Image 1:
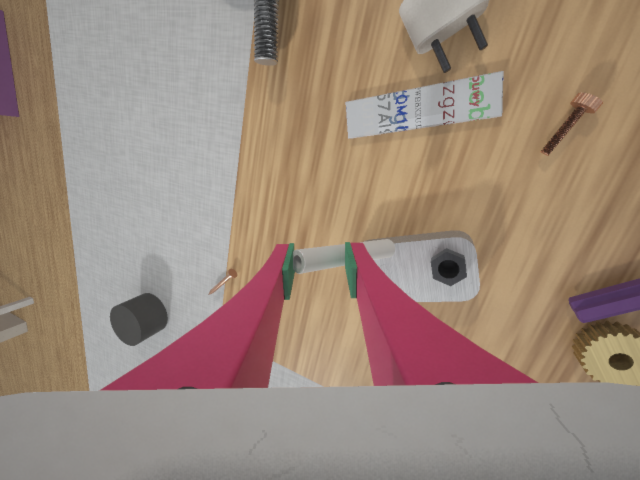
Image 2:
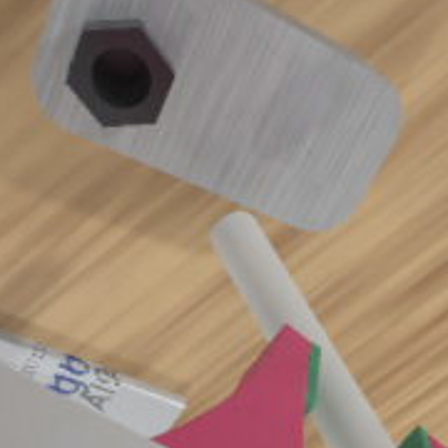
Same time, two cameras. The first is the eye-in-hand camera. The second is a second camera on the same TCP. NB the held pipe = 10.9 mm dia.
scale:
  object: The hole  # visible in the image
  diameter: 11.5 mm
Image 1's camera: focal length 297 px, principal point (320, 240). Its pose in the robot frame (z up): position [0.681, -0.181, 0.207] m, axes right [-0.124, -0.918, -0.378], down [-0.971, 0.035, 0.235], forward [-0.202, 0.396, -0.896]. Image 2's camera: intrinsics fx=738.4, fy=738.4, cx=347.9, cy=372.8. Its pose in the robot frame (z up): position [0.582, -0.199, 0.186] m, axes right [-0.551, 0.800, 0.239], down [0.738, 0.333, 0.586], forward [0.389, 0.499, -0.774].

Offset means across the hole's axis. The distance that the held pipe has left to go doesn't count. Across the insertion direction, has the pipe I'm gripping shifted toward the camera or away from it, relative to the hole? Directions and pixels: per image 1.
It has shifted toward the camera.
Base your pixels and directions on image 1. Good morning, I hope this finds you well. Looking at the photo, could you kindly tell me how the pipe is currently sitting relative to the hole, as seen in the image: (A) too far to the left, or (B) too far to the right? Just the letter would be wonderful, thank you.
A
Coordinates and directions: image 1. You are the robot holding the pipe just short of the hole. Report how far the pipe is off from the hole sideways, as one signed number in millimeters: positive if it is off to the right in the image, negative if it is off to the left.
-35.7 mm
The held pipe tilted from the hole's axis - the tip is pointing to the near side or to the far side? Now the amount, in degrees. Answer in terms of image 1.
Far side, 1°
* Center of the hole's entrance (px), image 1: (448, 269)
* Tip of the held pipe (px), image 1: (387, 248)
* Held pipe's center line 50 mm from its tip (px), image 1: (323, 257)
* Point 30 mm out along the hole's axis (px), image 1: (449, 289)
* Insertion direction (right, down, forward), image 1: [0.38, -0.23, 0.90]
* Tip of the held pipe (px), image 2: (232, 230)
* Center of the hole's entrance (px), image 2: (121, 79)
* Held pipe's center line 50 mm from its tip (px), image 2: (341, 412)
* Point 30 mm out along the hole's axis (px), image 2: (121, 129)
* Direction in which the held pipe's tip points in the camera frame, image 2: [-0.48, -0.78, 0.40]
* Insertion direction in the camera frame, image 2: [-0.24, -0.59, 0.77]
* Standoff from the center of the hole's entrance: 7.6 mm
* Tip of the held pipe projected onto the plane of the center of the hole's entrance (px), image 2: (228, 215)
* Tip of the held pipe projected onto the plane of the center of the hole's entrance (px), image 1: (389, 245)
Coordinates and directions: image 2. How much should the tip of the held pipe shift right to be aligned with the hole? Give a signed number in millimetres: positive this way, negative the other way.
-17.2
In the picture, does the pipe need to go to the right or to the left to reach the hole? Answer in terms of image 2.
It needs to go to the left.
